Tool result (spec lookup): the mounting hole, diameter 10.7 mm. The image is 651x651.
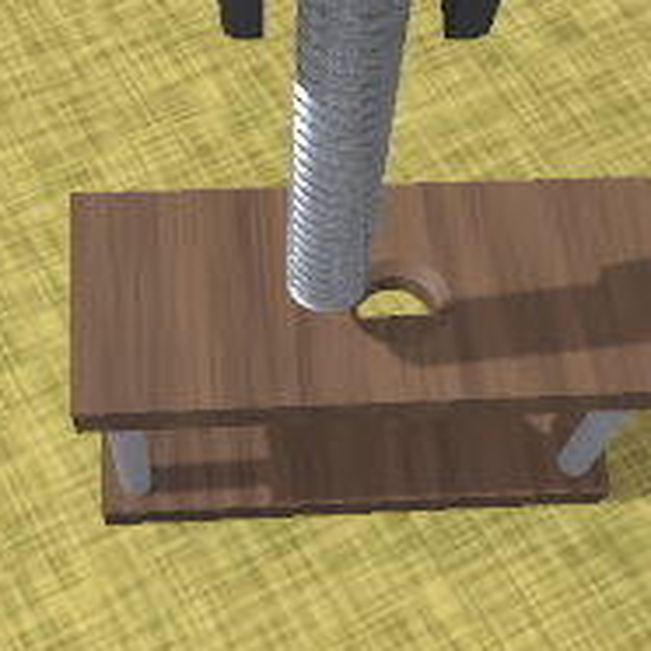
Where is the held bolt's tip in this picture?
(326, 281)
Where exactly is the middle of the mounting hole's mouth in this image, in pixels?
(399, 301)
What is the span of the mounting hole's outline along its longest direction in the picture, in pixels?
79 px
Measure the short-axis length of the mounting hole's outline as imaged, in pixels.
67 px
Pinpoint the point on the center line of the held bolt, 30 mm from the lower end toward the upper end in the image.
(349, 45)
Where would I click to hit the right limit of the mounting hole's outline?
(438, 309)
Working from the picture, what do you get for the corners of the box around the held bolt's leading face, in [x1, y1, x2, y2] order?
[286, 249, 366, 314]
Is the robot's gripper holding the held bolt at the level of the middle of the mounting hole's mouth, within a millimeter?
No
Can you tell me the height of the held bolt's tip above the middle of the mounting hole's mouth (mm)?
12.1 mm
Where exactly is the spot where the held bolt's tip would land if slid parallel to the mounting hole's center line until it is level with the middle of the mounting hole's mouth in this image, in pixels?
(317, 341)
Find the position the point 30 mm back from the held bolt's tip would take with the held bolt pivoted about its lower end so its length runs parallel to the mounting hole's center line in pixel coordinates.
(359, 59)
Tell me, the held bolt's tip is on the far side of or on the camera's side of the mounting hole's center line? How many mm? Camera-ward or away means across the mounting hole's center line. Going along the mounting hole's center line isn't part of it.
Camera's side, 8.6 mm
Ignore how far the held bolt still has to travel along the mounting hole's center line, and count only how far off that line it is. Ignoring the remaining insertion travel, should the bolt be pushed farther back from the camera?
Yes.
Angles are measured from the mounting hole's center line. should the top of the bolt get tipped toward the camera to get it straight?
yes
